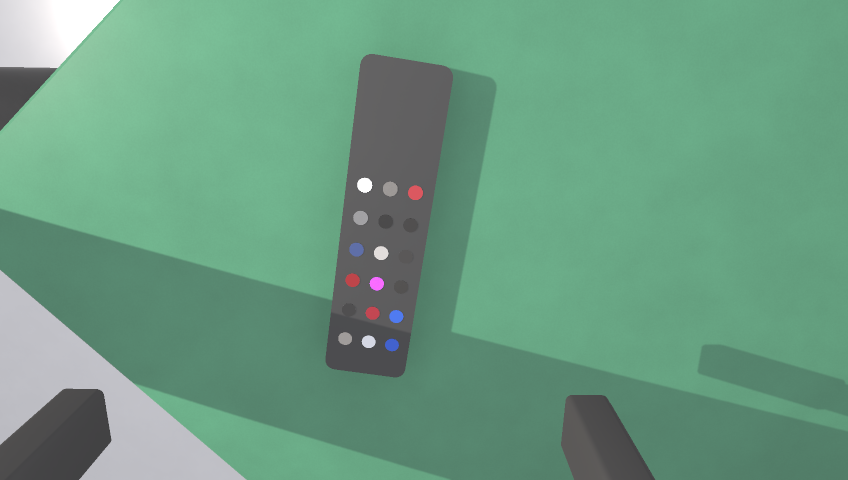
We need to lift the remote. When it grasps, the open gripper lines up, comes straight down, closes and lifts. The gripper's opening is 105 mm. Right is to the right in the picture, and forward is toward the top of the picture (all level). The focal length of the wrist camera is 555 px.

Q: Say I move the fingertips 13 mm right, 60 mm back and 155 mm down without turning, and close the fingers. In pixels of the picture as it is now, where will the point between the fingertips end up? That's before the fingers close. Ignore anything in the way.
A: (407, 343)

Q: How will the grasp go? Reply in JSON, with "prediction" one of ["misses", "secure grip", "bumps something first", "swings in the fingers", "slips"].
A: {"prediction": "secure grip"}

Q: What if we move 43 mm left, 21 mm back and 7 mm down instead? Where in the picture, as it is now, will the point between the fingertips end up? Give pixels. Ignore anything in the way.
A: (175, 475)

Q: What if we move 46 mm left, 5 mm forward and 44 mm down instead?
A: (206, 319)
